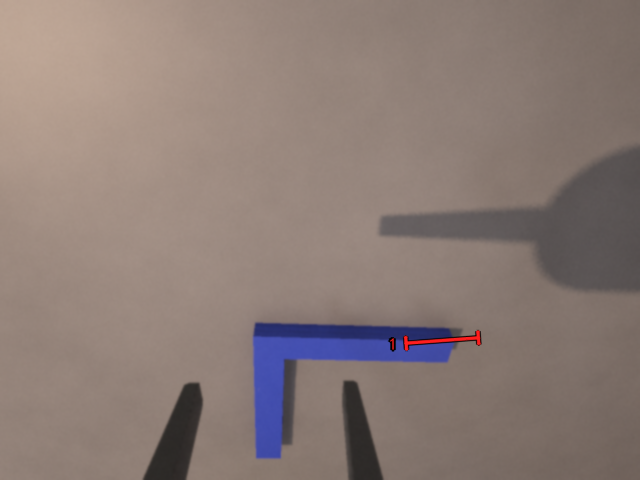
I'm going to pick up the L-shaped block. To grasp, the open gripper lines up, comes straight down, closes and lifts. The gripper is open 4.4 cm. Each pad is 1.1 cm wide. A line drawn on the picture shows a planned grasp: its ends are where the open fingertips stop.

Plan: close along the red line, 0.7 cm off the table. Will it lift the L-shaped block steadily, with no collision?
No
